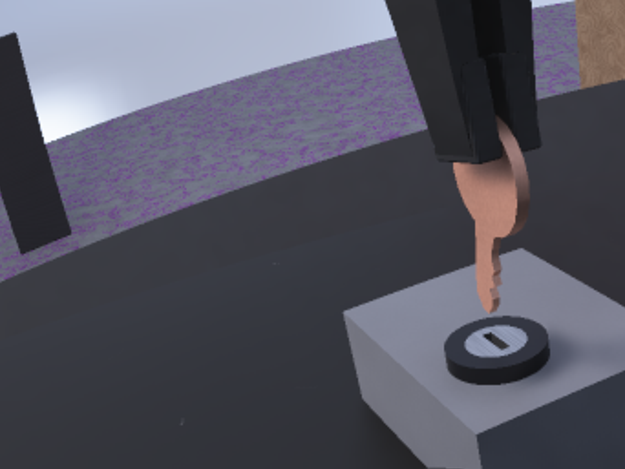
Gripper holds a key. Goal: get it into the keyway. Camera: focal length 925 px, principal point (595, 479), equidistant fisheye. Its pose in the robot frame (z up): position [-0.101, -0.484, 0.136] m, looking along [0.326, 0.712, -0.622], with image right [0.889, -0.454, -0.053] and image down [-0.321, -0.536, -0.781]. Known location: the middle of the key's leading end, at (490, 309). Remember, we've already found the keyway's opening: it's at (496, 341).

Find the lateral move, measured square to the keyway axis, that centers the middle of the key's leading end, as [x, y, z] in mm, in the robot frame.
[0.2, -0.7, 0.0]
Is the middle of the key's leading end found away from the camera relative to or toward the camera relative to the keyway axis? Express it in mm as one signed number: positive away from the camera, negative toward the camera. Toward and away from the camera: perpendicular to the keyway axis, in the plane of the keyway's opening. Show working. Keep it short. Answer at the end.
Lower end at (490, 309), keyway at (496, 341)
Gap along the axis ≈ 8.0 mm
Pushed straight in, it lands at (494, 340)
Its miss has a component of 1.3 px away from the camera
Scale that way ≈ 2.12 px/mm
Offset = 1.3 / 2.12 = 0.6 mm
=> 0.6
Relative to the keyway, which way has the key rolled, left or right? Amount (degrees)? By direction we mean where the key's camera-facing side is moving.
0 degrees
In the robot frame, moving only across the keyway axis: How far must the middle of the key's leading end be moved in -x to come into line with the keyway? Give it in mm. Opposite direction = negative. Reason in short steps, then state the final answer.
Move right ≈ 0.4 mm, along [0.95, -0.31, 0.00]
Move away from the camera ≈ -0.6 mm, along [0.31, 0.95, 0.00]
x: 0.4 × 0.95 + -0.6 × 0.31 = 0.2 mm
=> -0.2
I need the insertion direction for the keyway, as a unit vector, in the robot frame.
[0.00, 0.00, -1.00]
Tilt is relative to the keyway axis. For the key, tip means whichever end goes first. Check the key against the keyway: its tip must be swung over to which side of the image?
Right
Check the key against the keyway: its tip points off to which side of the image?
Left
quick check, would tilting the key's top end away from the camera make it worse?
no
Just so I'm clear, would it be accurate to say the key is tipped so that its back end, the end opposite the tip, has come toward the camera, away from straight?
Yes
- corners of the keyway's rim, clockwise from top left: (481, 335), (490, 332), (510, 346), (501, 350)
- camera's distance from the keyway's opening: 21.3 cm
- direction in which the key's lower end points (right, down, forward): [-0.06, 0.66, 0.75]
